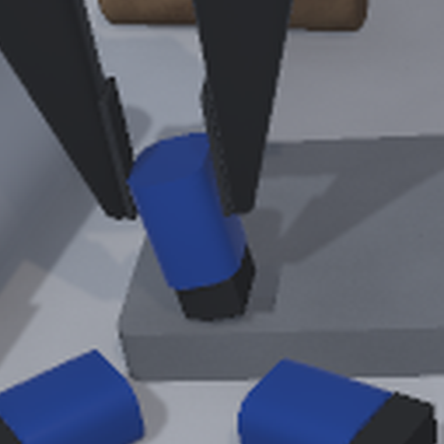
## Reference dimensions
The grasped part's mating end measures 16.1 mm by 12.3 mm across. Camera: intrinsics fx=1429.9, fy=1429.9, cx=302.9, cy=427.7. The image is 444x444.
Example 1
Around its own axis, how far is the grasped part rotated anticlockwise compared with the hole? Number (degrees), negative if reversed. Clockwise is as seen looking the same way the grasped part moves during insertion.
0

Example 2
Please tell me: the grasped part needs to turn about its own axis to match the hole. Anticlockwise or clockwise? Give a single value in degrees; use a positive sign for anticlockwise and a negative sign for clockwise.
0
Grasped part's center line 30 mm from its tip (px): (170,161)
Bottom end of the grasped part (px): (220,298)

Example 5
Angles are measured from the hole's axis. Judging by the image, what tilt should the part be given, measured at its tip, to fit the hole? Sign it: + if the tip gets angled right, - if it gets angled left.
-9°

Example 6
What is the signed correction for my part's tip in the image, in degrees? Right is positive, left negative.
-9°
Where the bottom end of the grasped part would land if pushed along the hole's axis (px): (222,304)
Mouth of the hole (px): (247,288)

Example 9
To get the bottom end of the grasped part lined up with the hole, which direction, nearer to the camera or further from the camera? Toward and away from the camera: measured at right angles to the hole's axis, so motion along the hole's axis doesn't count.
Further

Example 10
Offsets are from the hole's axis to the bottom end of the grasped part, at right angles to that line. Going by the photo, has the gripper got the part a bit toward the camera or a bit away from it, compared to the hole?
A bit toward the camera, 3.8 mm.

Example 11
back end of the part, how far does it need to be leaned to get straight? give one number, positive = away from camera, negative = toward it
-6°

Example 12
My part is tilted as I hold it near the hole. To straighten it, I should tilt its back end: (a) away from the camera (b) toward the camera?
b
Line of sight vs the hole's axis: 55°
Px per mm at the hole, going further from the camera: 2.9
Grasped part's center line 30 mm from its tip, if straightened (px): (196,162)
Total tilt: 10°
